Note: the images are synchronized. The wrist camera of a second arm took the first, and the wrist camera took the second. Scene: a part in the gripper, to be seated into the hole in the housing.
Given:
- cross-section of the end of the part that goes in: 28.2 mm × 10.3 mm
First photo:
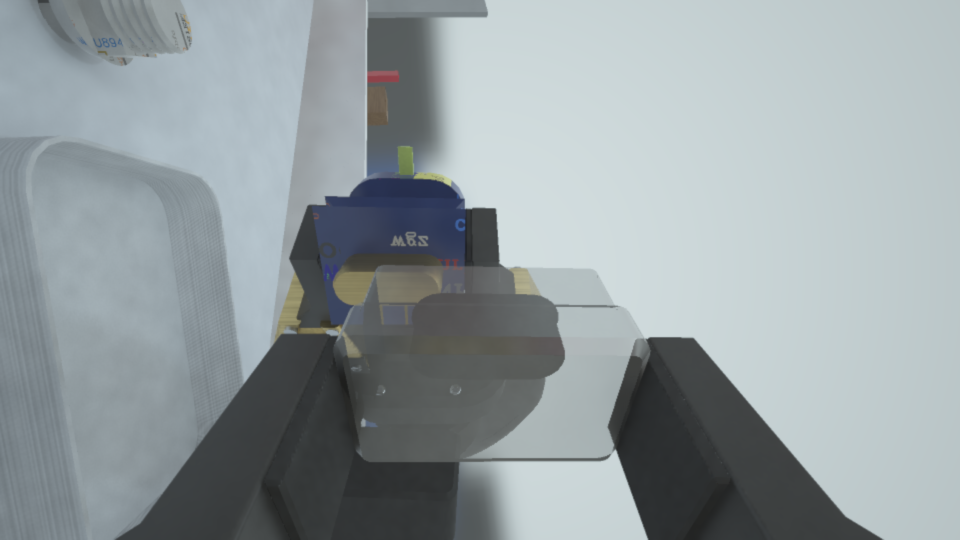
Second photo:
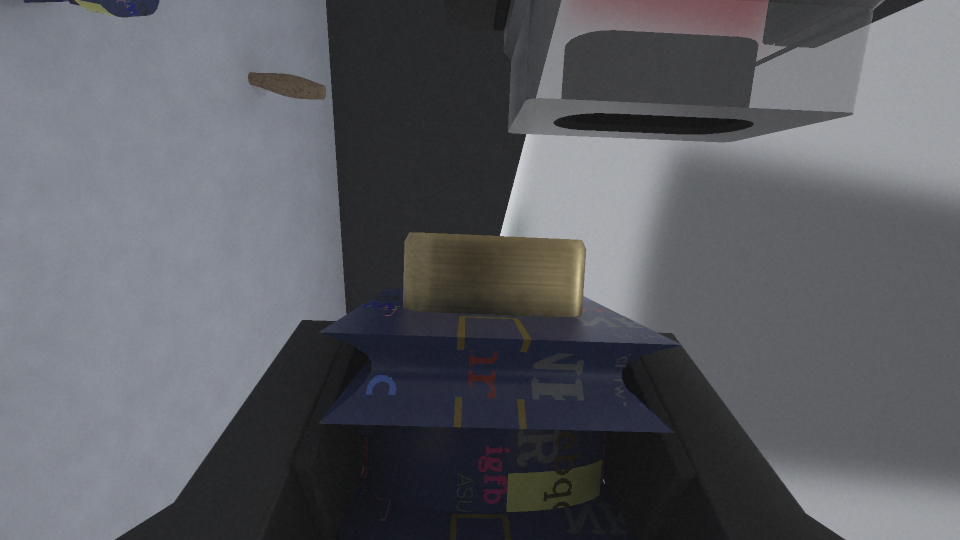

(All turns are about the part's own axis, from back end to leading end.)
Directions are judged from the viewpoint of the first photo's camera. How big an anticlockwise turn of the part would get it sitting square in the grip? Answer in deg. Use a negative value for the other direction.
0
